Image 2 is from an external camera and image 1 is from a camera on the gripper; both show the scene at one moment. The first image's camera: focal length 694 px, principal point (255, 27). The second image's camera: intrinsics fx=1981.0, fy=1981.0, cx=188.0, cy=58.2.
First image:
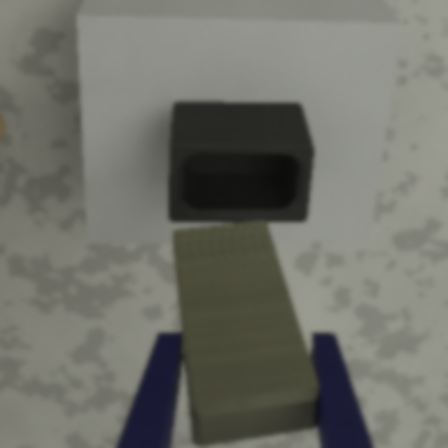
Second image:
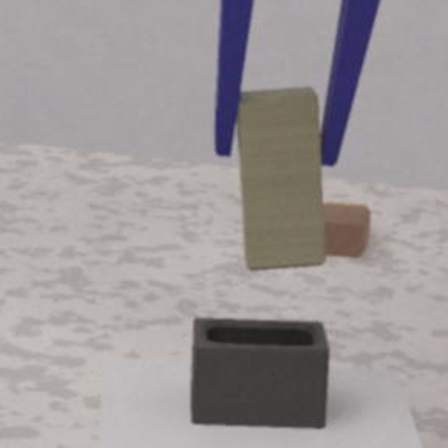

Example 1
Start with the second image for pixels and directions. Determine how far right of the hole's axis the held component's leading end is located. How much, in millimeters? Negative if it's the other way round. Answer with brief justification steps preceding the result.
Tip at (285, 264), hole at (260, 332)
Gap along the axis ≈ 12.9 mm
Pushed straight in, it lands at (281, 333)
Its miss has a component of 21.0 px right
Scale that way ≈ 5.58 px/mm
Offset = 21.0 / 5.58 = 3.8 mm
=> 3.8
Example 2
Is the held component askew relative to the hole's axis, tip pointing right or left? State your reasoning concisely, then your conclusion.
Tip at (285, 264)
30 mm back along its center line: (276, 102)
If it were straight, that would be at (293, 100)
The difference has a component of 16.9 px left
At about 5.72 px/mm, that's 16.9 / 5.72 = 3.0 mm
Its tail end leans asin(3.0 / 30) = 6° that way, so its tip points right
=> right
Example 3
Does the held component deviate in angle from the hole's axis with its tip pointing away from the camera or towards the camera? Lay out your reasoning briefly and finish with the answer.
Tip at (285, 264)
30 mm back along its center line: (276, 102)
If it were straight, that would be at (293, 100)
The difference has a component of 1.8 px towards the camera
At about 1.2 px/mm, that's 1.8 / 1.2 = 1.5 mm
Its tail end leans asin(1.5 / 30) = 3° that way, so its tip points away from the camera
=> away
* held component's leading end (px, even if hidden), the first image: (219, 237)
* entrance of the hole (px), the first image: (240, 186)
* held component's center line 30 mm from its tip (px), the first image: (255, 409)
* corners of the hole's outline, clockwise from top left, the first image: (183, 157), (300, 158), (295, 213), (182, 213)
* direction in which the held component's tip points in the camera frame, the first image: [-0.18, -0.34, 0.92]
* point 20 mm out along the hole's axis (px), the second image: (265, 225)
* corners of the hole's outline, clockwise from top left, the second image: (206, 321), (311, 324), (316, 345), (207, 341)
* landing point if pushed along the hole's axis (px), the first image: (218, 186)
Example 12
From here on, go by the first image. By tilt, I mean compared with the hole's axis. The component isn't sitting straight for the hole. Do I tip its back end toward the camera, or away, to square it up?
Away
